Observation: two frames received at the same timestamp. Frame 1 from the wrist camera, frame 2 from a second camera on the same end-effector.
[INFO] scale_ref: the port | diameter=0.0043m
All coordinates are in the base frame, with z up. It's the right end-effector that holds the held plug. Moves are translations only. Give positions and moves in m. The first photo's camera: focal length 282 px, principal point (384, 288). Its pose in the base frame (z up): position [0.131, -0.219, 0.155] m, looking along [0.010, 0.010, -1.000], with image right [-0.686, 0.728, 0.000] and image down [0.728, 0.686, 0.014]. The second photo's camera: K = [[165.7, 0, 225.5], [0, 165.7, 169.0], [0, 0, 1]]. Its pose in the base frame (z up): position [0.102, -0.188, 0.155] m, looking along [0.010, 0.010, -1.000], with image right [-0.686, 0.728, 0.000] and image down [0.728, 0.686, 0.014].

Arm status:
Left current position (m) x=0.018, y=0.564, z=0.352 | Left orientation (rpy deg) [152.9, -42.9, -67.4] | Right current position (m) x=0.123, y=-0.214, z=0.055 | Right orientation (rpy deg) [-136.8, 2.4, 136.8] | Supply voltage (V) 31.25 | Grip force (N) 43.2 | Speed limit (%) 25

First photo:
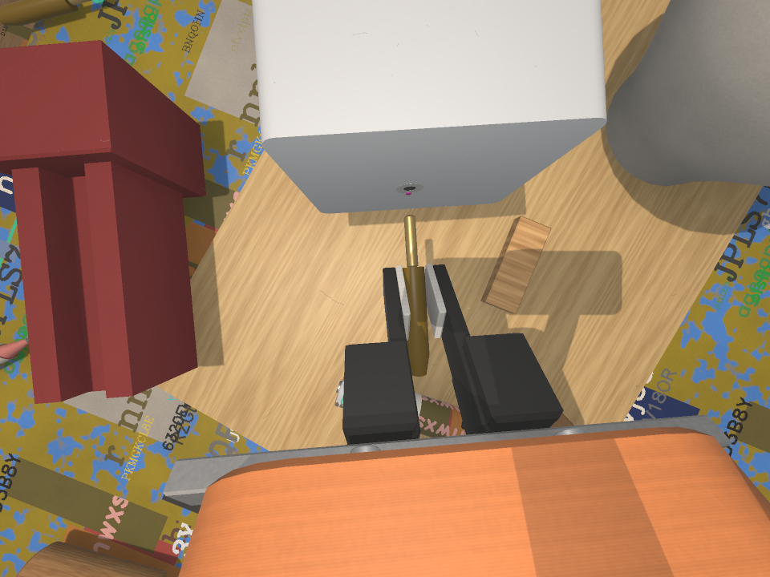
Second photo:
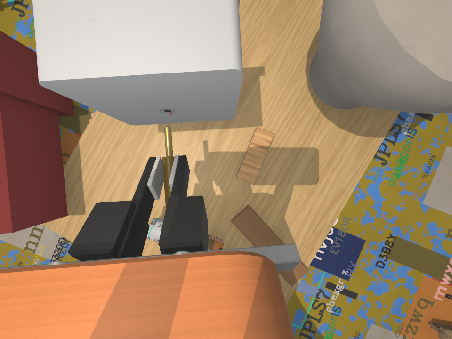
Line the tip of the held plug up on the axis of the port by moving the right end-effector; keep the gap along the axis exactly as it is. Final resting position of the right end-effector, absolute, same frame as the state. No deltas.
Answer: x=0.123, y=-0.214, z=0.055
